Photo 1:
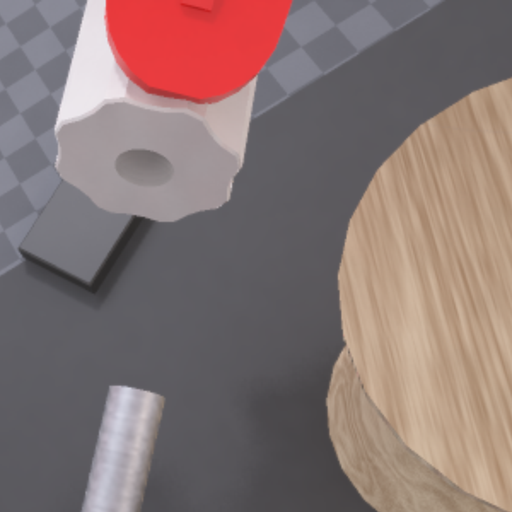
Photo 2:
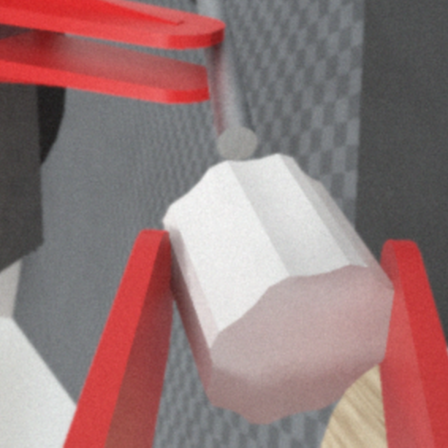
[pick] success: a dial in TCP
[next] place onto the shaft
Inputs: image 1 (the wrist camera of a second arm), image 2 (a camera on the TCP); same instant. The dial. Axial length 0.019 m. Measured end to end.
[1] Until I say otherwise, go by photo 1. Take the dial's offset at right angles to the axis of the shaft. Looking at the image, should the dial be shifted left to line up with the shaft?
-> No
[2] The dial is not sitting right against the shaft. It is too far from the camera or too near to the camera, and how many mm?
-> Too near to the camera, by 2 mm.
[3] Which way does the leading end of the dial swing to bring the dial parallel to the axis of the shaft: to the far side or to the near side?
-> Far side
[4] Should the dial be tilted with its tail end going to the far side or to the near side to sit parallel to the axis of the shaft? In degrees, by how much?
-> 12 degrees to the near side
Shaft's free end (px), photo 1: [137, 392]
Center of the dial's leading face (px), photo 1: [144, 168]
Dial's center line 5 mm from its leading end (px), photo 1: [151, 132]
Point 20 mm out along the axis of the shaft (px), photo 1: [174, 224]
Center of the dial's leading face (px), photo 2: [244, 225]
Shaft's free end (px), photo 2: [237, 143]
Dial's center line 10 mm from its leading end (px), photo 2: [273, 283]
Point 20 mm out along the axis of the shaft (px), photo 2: [252, 229]
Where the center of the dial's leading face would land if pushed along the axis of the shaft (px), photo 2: [226, 117]
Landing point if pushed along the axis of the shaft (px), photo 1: [95, 381]
